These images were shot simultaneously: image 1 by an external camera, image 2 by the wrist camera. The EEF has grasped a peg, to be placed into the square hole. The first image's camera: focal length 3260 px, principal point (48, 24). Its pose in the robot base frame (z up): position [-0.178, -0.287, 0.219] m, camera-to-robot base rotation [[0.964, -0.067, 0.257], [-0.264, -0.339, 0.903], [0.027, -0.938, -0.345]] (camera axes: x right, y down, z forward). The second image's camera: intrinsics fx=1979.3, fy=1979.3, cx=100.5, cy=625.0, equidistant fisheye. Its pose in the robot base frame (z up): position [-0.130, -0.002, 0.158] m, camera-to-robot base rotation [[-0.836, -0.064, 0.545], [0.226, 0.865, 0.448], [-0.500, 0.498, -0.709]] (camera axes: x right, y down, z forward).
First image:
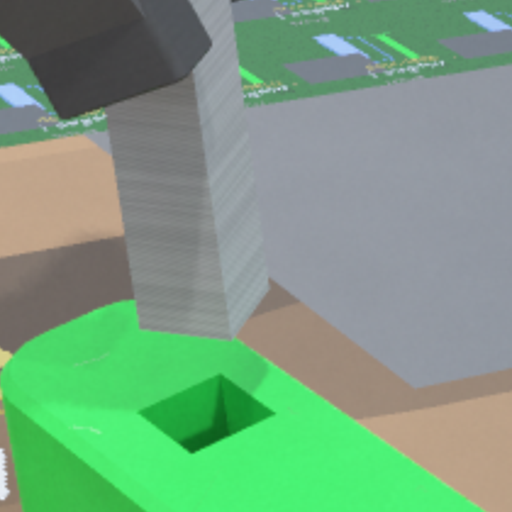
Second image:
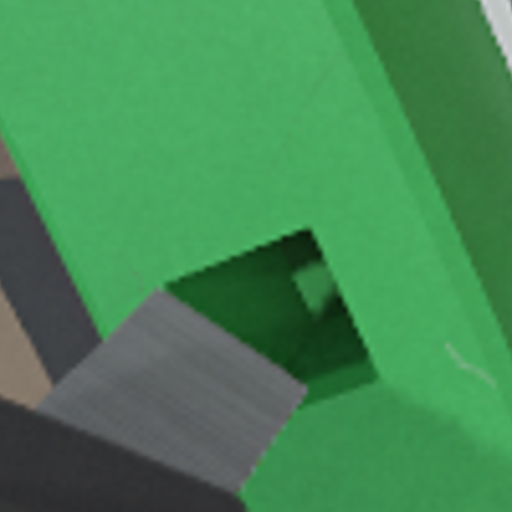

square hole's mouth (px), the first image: (206, 413)
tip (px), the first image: (204, 309)
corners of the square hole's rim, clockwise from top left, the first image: (136, 412), (220, 373), (277, 414), (191, 454)
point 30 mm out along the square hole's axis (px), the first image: (174, 197)
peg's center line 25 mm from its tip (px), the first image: (177, 124)
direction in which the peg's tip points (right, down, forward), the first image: [0.15, 0.89, 0.44]
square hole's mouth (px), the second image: (271, 331)
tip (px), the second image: (190, 405)
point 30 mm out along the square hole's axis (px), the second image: (136, 496)
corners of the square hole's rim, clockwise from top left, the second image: (162, 284), (310, 225), (381, 380), (234, 432)
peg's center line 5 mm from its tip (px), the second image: (167, 433)
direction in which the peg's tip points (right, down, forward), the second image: [0.34, -0.45, 0.82]
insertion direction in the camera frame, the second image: [0.34, -0.45, 0.82]
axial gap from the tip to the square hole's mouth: 14.1 mm
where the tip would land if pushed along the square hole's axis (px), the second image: (249, 335)
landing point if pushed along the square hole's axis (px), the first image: (219, 408)
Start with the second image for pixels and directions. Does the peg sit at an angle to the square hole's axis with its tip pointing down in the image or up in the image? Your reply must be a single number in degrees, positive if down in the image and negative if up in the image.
0
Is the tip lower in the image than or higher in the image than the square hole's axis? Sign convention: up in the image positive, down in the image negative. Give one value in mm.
-0.6
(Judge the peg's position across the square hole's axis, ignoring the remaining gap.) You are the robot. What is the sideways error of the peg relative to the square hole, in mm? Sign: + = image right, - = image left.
-1.7 mm
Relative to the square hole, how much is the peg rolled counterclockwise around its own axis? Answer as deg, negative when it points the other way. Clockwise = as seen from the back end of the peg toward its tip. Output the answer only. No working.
34
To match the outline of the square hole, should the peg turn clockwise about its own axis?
yes
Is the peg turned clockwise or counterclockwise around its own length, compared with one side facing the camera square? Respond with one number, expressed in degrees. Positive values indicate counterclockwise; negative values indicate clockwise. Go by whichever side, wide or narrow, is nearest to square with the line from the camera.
7
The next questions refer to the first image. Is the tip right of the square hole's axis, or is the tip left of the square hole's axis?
right
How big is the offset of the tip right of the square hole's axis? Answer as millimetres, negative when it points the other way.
1.7
